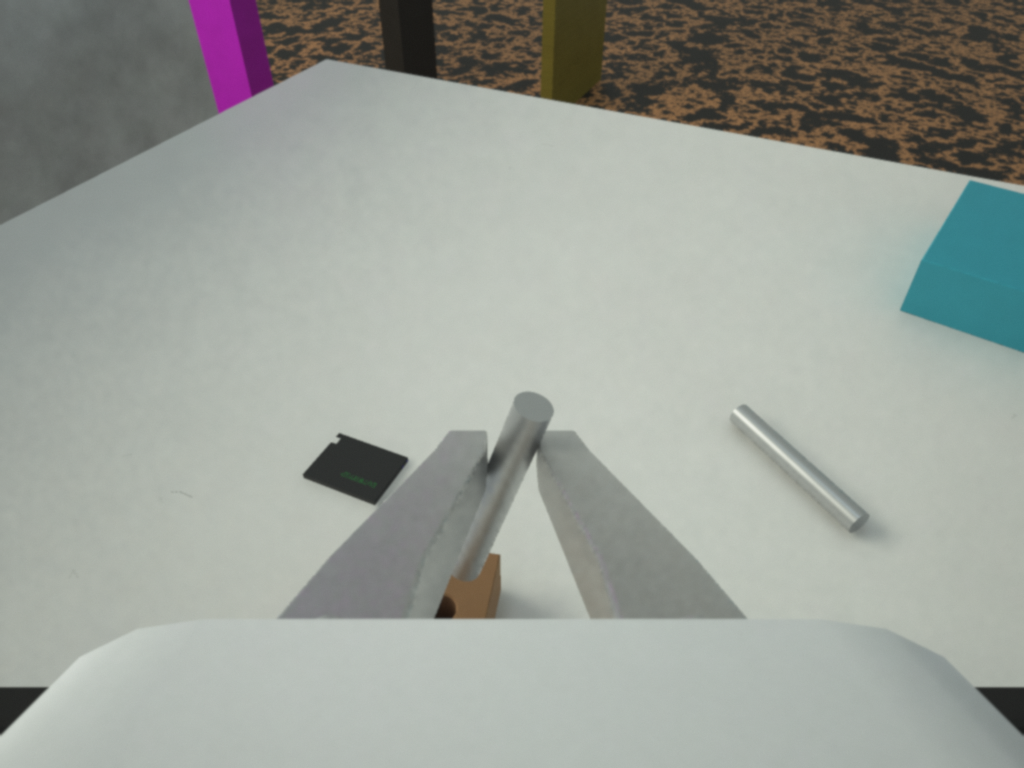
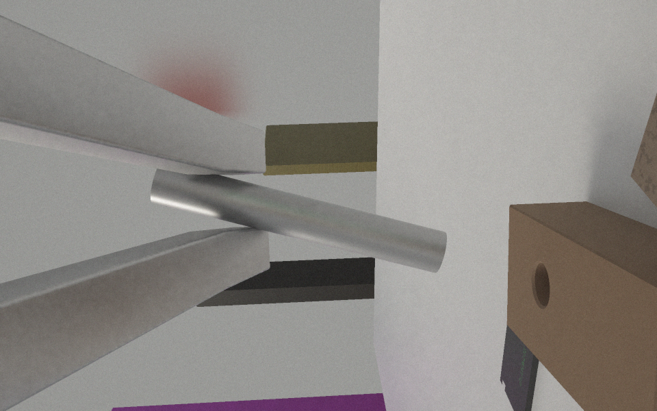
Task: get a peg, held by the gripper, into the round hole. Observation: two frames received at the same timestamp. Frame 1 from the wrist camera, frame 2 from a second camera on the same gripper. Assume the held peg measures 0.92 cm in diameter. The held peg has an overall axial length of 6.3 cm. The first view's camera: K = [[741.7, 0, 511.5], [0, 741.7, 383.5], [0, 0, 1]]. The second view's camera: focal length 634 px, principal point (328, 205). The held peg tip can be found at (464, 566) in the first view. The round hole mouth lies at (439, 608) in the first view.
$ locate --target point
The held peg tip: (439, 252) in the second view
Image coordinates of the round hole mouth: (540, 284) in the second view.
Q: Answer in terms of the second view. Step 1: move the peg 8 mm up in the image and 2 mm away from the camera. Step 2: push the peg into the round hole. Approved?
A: No. That move goes the wrong way. Tilt the peg's rear end 16° down in the image, pivoting on its tip. Shift the peg 8 mm down in the image and 2 mm away from the camera. Then slide it straight in.
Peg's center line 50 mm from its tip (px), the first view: (517, 444)
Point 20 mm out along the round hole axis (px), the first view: (435, 569)
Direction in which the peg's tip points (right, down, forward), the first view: [-0.28, 0.72, 0.64]
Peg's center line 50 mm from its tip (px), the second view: (215, 196)
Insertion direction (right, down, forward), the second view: [1.00, -0.04, 0.05]
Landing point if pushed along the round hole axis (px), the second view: (540, 247)
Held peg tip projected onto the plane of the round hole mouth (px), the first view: (467, 610)
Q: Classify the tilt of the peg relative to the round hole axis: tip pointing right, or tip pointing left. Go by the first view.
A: Left
